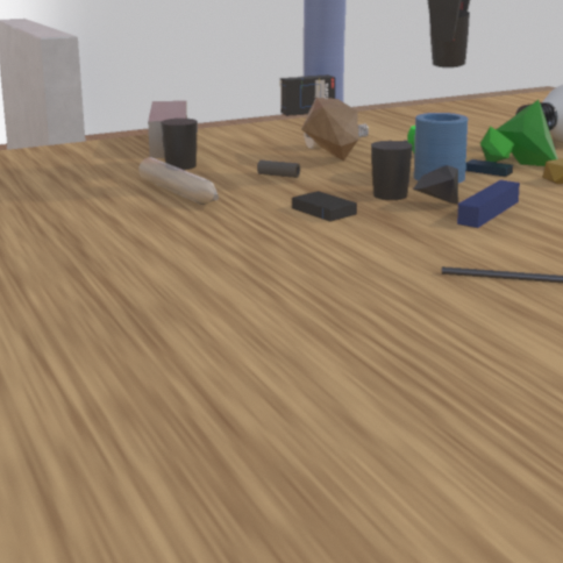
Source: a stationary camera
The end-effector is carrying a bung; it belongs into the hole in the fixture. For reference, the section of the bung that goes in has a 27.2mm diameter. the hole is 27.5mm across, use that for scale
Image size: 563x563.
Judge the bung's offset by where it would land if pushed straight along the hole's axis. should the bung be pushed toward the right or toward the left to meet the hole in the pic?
toward the left

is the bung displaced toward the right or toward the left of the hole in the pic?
toward the right

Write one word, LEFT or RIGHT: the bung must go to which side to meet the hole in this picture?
LEFT

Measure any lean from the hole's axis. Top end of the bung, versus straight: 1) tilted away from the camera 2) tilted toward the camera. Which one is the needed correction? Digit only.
1

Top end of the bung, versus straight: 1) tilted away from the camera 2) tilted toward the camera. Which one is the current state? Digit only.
2

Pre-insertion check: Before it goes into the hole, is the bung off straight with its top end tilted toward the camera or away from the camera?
Its top end is tilted 9° toward the camera.
